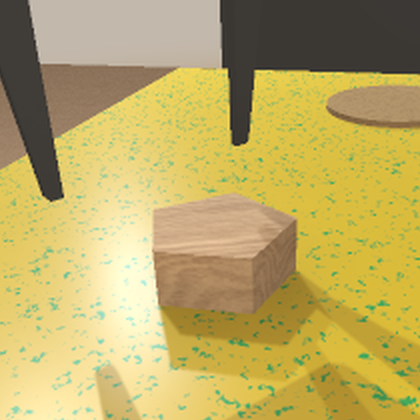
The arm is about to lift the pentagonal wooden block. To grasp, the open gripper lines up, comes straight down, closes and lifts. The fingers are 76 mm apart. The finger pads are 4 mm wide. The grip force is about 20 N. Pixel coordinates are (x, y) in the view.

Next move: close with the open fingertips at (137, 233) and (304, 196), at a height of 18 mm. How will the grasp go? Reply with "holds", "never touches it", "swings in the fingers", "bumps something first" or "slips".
holds
